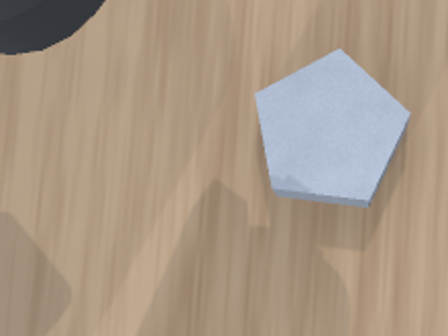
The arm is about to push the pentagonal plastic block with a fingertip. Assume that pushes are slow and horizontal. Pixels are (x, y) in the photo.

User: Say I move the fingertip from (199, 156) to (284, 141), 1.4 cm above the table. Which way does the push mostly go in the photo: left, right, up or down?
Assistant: right

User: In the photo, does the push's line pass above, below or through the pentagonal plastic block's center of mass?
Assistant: Through it

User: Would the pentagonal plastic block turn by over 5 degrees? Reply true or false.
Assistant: false
